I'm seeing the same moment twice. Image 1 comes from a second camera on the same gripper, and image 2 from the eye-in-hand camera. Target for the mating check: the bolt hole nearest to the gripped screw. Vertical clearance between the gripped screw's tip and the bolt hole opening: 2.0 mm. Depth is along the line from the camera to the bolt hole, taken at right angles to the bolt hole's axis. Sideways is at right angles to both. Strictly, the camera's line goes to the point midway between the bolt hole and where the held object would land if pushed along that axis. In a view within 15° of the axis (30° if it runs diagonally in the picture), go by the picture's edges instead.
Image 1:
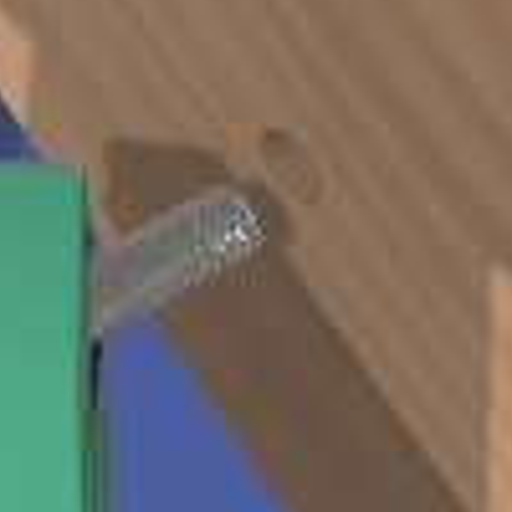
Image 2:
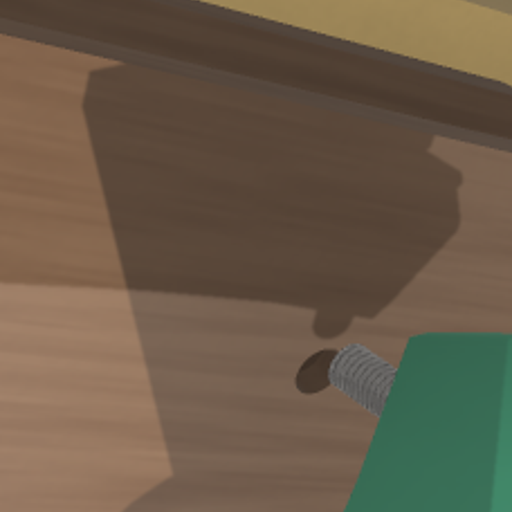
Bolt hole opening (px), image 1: (292, 165)

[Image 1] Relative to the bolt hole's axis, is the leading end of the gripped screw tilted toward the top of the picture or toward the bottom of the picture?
Down

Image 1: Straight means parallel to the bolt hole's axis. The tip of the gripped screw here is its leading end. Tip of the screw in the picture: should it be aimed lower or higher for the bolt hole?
higher
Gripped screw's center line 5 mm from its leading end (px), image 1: (132, 276)
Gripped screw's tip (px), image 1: (239, 216)
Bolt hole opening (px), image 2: (319, 371)

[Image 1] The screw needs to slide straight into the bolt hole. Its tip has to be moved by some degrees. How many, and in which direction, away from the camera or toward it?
6 degrees, away from the camera.
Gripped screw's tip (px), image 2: (346, 363)
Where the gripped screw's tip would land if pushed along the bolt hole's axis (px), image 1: (277, 188)
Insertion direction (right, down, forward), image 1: [0.66, -0.45, 0.60]
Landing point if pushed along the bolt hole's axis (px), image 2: (328, 344)

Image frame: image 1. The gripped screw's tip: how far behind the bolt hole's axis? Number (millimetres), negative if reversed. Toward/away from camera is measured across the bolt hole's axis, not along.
2

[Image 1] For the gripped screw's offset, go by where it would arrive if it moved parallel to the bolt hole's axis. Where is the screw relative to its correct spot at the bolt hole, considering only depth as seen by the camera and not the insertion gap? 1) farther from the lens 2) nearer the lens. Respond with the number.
1

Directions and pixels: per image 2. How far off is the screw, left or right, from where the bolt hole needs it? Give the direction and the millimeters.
1 mm right

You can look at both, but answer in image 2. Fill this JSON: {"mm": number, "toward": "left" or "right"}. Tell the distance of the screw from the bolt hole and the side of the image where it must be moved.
{"mm": 1, "toward": "left"}
